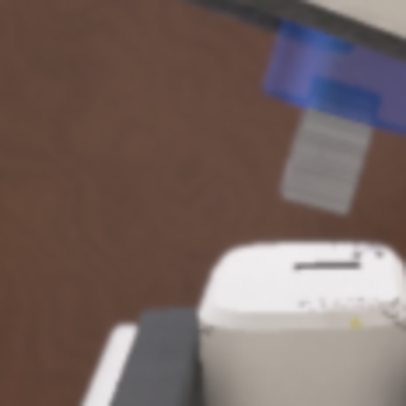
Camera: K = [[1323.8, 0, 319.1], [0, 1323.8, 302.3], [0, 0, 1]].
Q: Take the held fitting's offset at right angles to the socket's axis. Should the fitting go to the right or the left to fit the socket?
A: It should go to the right.

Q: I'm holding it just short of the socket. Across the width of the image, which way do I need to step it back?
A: To the right.

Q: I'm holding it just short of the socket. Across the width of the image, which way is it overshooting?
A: To the left.

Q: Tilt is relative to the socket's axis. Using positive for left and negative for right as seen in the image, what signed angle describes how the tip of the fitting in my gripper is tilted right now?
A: 17.8°

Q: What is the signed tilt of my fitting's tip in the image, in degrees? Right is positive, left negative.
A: -17.8°

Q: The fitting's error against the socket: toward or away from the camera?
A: Toward

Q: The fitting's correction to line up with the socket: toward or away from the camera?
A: Away

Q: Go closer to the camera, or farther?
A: Farther.
